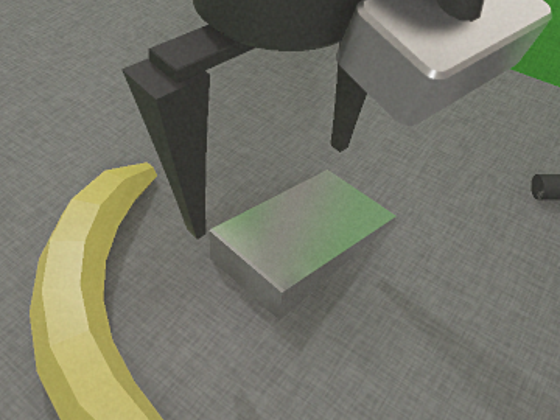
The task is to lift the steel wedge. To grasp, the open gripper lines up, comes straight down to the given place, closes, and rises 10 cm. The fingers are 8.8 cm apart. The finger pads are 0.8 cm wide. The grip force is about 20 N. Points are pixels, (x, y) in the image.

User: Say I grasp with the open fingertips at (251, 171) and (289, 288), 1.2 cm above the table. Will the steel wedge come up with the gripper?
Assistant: No
